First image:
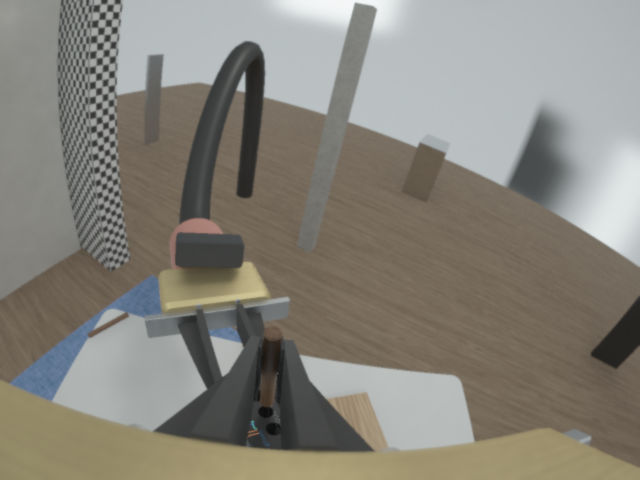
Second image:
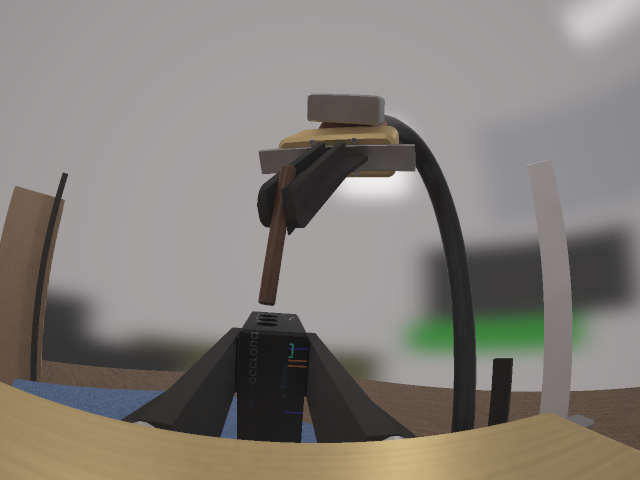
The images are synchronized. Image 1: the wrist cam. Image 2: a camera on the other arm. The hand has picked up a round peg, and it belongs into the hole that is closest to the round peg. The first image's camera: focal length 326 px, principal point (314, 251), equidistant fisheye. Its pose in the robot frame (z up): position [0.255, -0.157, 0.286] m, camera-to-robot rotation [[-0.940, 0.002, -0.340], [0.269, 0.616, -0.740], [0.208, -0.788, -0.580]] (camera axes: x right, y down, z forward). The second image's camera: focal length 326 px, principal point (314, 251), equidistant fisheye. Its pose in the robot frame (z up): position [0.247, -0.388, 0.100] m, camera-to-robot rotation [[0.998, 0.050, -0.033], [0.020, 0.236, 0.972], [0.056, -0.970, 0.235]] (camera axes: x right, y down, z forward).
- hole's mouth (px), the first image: (265, 411)
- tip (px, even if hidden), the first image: (266, 401)
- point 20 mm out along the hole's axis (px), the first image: (267, 392)
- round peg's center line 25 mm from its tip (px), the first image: (268, 382)
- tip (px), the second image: (266, 304)
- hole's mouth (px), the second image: (267, 319)
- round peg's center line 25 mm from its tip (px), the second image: (274, 252)
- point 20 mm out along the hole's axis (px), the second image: (270, 277)
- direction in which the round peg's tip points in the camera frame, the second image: [-0.12, 0.96, -0.25]
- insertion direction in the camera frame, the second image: [-0.07, 1.00, -0.07]
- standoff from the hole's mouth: 7.3 mm
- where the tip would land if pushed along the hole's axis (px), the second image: (265, 320)
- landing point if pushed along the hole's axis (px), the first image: (266, 408)

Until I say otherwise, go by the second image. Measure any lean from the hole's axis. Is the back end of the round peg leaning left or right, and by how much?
Right, 4.6°

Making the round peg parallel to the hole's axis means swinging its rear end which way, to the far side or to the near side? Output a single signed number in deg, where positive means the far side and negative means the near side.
-10.1

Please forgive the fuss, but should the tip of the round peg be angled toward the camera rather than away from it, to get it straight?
No

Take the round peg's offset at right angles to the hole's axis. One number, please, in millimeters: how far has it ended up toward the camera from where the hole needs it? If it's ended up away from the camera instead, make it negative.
+2.2 mm

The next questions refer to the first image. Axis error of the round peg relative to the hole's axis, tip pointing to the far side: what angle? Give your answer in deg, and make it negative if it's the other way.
11.1

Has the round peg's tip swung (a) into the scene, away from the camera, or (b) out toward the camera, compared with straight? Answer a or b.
a

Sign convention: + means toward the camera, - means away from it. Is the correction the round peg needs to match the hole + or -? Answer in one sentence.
The correction is +.

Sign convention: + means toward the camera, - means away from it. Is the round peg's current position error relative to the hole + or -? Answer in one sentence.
The error is -.
